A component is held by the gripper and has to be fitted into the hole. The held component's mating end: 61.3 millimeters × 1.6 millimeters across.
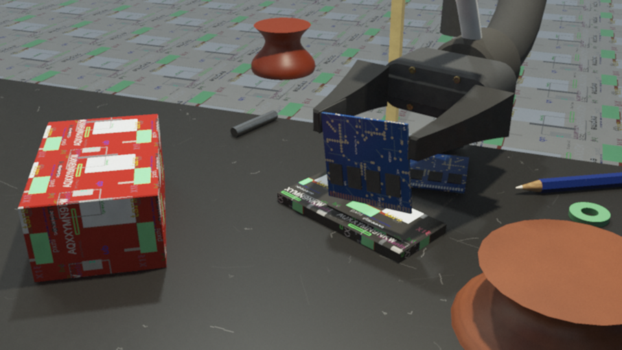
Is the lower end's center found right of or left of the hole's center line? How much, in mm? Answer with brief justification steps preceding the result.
Lower end at x=368, y=204, hole at x=362, y=221
Gap along the axis ≈ 12.2 mm
Pushed straight in, it lands at x=368, y=221
Its miss has a component of 5.6 px right
Scale that way ≈ 1.58 px/mm
Offset = 5.6 / 1.58 = 3.5 mm
=> Right, 3.5 mm
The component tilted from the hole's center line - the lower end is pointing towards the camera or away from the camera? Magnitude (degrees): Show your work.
If it were straight, the component would be seen about 60° from end-on
It's seen about 65° from end-on
Its upper end leans 65 - 60 = 5° away from the camera, so its lower end points towards the camera
=> Towards, 5°
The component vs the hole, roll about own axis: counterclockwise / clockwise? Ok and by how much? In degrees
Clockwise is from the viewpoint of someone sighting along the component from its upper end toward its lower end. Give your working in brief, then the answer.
Across its lower end, its midline runs from x=330, y=195 to x=410, y=213
Matched to the hole, that would run from x=334, y=193 to x=406, y=216
So it's rolled about 8° counterclockwise
=> Counterclockwise, 8°
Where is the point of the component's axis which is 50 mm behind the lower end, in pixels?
x=363, y=129
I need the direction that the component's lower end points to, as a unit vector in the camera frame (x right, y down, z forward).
[0.09, 0.92, 0.38]
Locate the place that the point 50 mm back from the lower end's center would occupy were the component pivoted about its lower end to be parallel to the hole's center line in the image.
x=371, y=131
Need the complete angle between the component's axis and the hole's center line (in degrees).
7°
